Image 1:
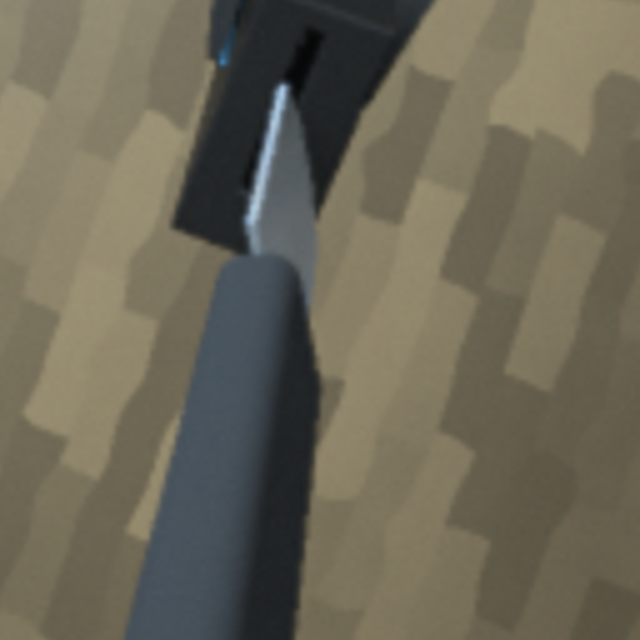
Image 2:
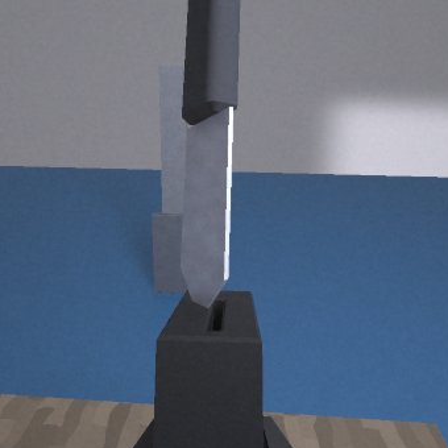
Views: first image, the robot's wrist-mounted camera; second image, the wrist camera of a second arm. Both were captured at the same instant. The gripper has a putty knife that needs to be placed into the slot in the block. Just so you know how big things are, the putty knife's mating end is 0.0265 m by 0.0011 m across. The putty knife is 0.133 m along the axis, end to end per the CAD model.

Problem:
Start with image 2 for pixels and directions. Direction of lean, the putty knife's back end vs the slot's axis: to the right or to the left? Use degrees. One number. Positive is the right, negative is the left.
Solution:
2
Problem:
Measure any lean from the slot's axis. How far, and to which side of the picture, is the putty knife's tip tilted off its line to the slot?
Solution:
2° to the left
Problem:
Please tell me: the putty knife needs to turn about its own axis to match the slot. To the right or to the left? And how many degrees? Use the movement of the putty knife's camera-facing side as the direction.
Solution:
left, 31 degrees
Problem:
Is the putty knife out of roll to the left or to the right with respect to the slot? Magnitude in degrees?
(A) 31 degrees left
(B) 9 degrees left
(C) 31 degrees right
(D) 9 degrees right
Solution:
C
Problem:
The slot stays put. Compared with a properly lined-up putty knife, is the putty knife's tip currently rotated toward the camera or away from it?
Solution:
The tip is rotated 2° toward the camera.
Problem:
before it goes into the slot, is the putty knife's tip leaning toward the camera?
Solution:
yes
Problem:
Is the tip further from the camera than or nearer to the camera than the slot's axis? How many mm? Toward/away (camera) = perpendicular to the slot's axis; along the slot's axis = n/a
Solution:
further, 3.4 mm
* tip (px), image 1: [303, 145]
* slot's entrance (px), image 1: [283, 115]
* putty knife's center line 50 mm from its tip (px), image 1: [270, 328]
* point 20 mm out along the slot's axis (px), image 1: [275, 172]
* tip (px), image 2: [199, 303]
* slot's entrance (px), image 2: [216, 311]
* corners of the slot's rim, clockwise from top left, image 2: [213, 298], [224, 298], [220, 330], [206, 330]
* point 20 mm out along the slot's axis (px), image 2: [217, 229]
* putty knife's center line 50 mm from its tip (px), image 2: [207, 116]
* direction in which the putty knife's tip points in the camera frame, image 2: [-0.04, 0.98, -0.18]
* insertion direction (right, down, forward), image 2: [-0.01, 0.99, -0.15]
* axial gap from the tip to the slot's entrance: 1.0 mm
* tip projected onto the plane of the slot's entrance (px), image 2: [199, 308]
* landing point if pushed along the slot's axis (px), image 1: [303, 143]
